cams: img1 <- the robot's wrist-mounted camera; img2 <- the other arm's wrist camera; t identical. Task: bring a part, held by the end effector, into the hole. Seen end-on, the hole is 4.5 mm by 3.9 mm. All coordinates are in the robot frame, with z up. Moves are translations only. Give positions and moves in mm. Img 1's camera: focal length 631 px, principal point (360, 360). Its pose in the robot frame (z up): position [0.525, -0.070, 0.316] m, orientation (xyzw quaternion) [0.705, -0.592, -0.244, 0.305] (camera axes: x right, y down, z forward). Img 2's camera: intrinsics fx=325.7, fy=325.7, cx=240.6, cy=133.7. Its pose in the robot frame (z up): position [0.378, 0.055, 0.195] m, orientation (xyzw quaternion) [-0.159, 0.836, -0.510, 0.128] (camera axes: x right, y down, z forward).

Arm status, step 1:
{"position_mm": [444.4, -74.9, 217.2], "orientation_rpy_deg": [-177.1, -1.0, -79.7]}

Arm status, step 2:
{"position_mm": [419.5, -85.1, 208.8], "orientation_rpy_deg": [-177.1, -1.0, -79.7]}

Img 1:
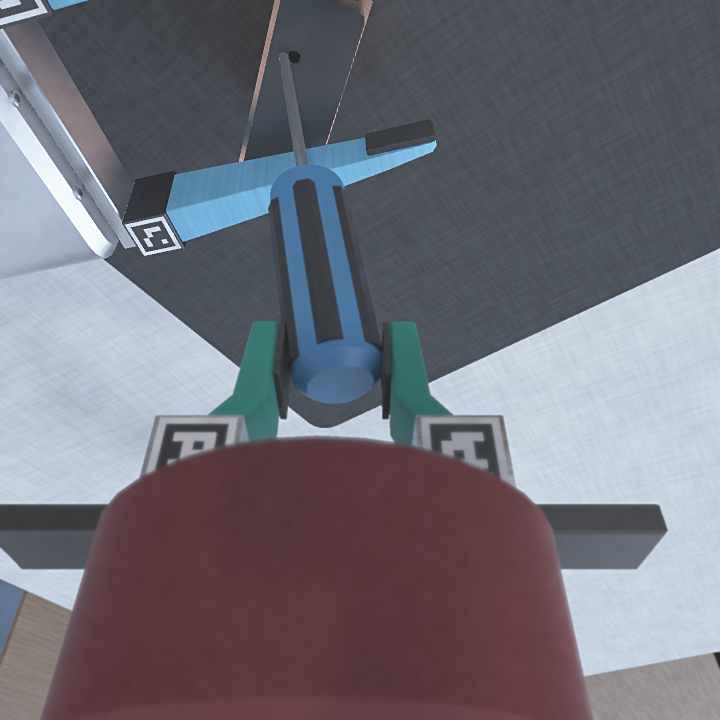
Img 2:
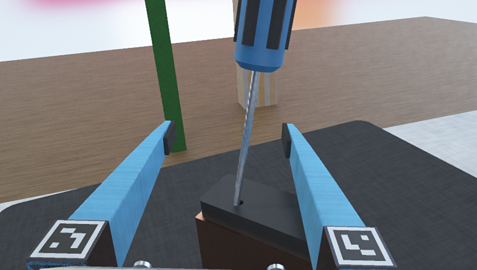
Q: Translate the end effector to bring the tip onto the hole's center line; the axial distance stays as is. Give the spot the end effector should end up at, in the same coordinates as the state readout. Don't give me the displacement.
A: [419.4, -88.6, 208.8]
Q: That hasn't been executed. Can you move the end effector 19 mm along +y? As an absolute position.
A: [419.5, -66.1, 208.8]
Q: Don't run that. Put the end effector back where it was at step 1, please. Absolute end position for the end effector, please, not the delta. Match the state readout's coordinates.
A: [444.4, -74.9, 217.2]
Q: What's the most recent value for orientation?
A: [-177.1, -1.0, -79.7]
